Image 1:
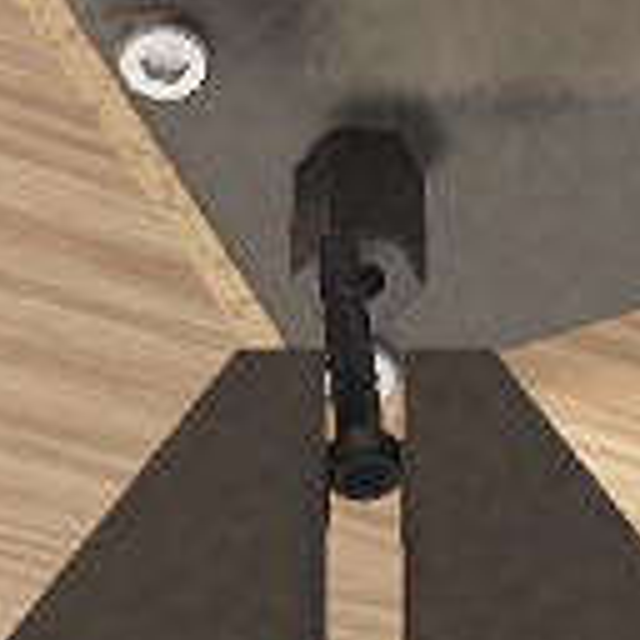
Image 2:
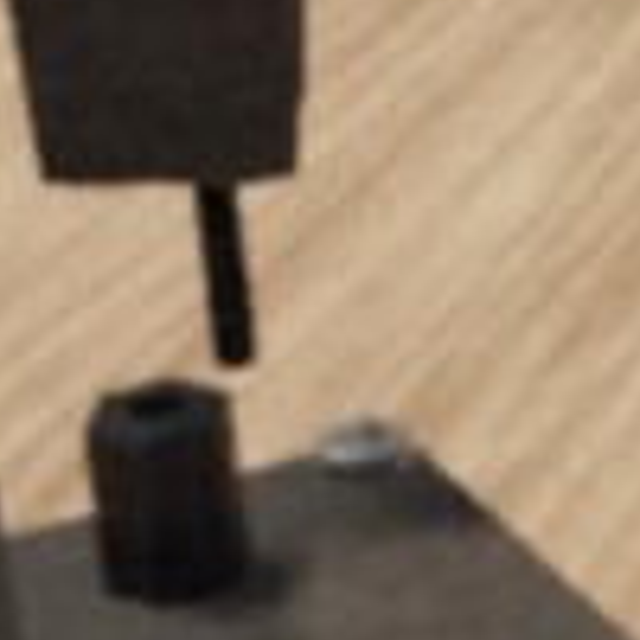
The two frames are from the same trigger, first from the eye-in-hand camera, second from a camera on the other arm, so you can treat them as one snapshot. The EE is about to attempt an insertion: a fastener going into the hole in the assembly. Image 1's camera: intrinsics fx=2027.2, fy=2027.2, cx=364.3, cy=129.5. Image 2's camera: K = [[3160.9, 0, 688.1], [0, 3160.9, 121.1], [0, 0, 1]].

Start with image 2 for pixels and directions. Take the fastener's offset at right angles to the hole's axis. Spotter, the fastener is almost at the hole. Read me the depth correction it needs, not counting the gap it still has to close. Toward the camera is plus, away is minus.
+0.9 mm
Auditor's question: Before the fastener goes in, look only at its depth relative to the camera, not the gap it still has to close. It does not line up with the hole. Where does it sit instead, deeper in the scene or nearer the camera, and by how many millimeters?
Deeper in the scene, 0.9 mm
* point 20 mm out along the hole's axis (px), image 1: (357, 506)
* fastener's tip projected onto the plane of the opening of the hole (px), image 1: (337, 227)
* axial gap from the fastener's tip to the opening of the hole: 1.9 mm
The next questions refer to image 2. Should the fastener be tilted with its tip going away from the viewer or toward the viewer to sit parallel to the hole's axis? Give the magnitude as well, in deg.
toward, 5.4°
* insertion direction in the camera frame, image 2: [0.06, 0.94, 0.34]
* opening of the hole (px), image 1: (358, 281)
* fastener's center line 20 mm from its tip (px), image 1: (364, 473)
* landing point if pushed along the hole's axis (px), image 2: (240, 388)
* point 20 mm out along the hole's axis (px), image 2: (116, 95)
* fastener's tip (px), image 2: (236, 360)
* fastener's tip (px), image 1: (337, 245)
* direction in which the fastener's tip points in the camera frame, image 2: [0.05, 0.90, 0.43]
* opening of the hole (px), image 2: (156, 405)
